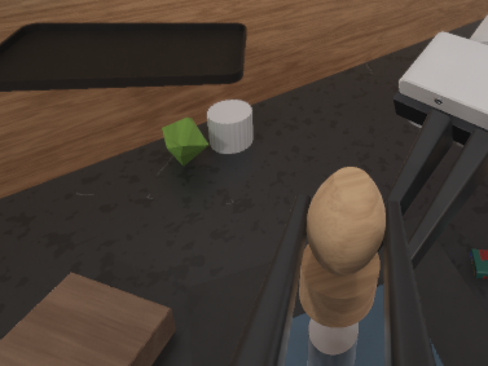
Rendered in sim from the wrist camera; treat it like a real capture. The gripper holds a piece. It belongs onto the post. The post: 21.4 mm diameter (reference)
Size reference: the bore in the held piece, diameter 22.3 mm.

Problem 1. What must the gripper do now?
It's lined up and straight, so guide it straight on.
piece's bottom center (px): (337, 290)
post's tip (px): (333, 327)
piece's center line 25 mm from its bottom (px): (343, 245)
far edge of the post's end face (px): (336, 303)
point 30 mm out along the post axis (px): (337, 281)
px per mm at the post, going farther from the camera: 2.4

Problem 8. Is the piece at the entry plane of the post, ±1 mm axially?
no
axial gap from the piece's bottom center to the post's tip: 25.0 mm
